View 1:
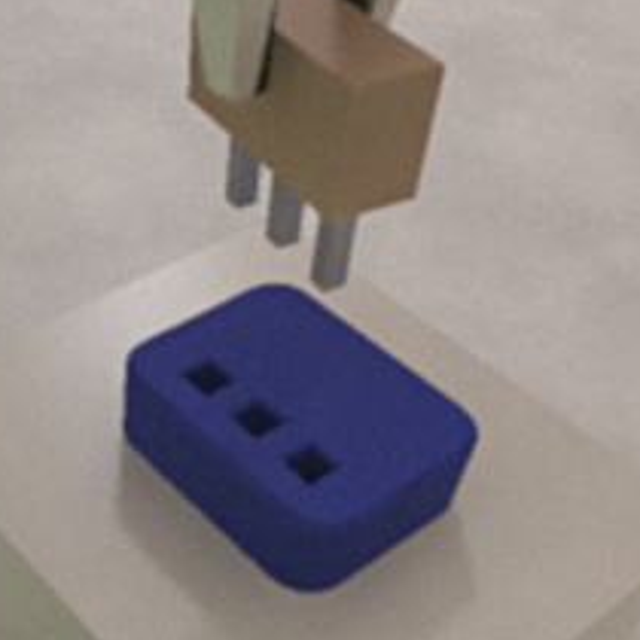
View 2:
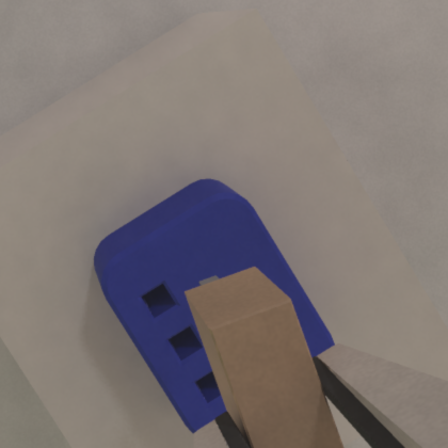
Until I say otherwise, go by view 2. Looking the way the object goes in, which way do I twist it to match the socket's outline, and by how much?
Counterclockwise, 12.2°

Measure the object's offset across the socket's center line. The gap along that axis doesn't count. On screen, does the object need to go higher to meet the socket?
No

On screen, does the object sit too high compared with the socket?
Yes

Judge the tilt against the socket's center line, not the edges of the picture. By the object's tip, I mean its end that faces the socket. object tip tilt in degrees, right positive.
1.8

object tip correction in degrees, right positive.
-1.8

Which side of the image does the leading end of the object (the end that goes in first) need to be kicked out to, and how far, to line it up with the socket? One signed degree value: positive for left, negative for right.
1.8°

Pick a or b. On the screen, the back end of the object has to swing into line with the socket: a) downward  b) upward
a

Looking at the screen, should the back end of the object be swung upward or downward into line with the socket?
downward

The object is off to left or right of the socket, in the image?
Right

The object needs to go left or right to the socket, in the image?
Left

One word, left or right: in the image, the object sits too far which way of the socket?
right

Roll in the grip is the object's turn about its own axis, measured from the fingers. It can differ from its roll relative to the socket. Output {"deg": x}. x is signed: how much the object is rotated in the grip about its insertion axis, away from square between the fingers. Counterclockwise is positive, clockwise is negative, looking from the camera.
{"deg": -12.2}
